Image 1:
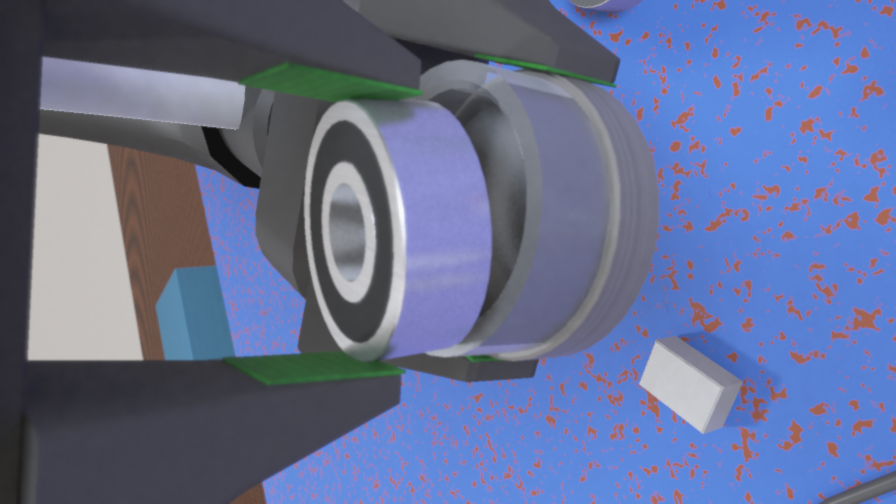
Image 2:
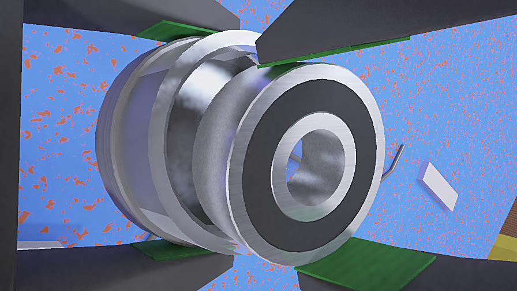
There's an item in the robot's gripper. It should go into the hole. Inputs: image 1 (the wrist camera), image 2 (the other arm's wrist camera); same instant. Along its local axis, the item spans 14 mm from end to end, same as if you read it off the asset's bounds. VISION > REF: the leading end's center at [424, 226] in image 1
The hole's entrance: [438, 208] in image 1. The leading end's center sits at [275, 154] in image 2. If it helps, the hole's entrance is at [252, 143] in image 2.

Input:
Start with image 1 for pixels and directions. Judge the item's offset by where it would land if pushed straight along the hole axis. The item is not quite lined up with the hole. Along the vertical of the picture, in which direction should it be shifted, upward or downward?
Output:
Upward

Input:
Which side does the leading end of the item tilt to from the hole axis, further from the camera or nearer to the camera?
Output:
nearer

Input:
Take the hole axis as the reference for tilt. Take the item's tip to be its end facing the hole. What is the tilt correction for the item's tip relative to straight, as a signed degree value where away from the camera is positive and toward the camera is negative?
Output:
+7°

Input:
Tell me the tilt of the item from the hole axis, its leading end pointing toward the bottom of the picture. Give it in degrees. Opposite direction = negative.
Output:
-8

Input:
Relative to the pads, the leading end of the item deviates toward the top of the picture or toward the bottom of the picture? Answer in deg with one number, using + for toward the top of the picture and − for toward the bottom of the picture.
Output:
7

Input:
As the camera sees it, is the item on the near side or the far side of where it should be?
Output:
the near side
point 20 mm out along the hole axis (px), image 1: [334, 199]
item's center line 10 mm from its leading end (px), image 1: [368, 231]
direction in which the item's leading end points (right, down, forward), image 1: [0.87, -0.09, 0.49]
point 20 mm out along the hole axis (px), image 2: [318, 144]
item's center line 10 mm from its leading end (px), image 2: [304, 164]
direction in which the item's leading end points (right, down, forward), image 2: [-0.56, -0.17, 0.81]
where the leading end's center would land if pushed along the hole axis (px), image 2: [262, 153]
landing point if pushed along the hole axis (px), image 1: [445, 228]

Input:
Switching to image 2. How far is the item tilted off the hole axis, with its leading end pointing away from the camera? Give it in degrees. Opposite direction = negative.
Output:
5

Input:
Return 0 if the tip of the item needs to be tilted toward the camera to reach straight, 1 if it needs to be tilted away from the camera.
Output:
0
